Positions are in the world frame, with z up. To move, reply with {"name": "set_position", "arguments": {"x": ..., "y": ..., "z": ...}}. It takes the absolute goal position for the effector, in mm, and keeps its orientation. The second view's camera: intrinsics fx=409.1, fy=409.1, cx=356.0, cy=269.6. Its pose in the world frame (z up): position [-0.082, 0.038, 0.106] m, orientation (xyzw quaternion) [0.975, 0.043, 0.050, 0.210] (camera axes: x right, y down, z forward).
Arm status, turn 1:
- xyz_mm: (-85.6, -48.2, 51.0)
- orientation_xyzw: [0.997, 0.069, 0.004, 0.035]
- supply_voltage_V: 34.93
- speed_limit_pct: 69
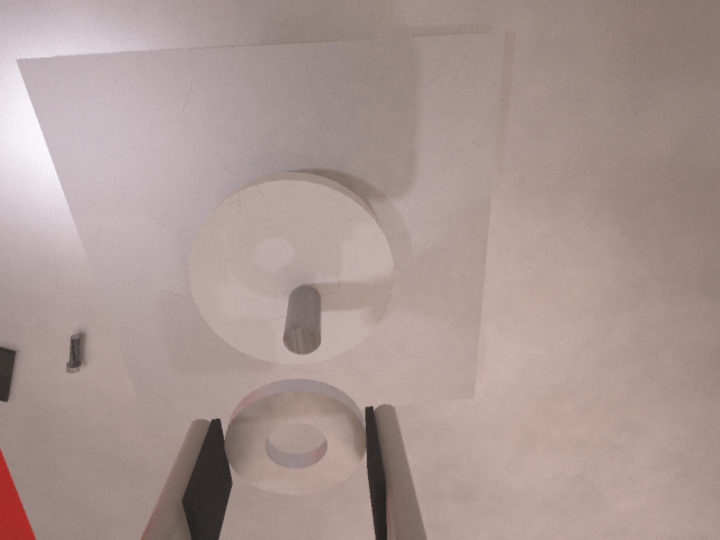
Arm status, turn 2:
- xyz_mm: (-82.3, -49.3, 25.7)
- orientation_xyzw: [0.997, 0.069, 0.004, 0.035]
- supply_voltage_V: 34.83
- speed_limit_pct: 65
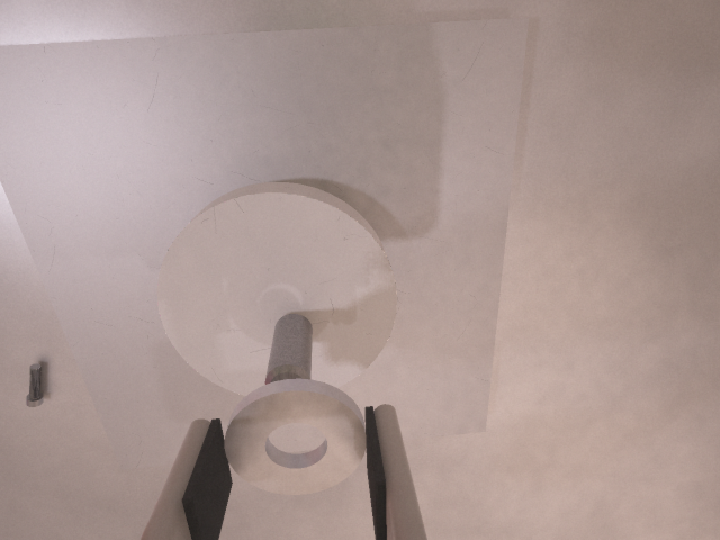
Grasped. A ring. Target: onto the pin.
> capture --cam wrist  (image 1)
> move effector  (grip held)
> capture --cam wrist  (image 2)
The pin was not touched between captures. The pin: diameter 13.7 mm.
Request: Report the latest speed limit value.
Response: 65%
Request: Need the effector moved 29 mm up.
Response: {"name": "set_position", "arguments": {"x": -82.3, "y": -49.3, "z": 54.7}}
